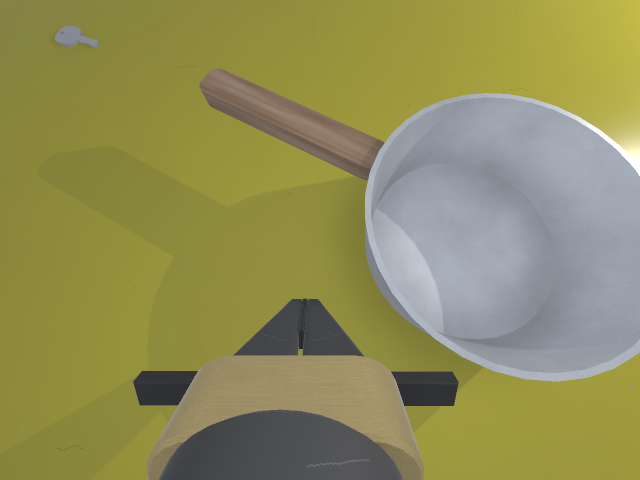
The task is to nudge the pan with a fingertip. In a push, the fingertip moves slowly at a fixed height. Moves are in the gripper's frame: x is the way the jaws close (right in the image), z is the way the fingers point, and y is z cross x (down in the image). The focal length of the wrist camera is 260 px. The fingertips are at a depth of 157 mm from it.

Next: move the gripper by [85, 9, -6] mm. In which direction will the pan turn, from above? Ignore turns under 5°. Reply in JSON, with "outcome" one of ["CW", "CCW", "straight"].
{"outcome": "CCW"}

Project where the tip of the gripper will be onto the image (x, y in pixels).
[449, 324]

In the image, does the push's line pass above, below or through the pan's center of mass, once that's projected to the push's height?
Below it

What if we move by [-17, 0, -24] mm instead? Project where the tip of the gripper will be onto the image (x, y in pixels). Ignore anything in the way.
[269, 332]

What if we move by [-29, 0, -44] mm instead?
[233, 361]

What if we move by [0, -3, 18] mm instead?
[306, 287]

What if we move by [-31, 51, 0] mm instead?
[260, 373]
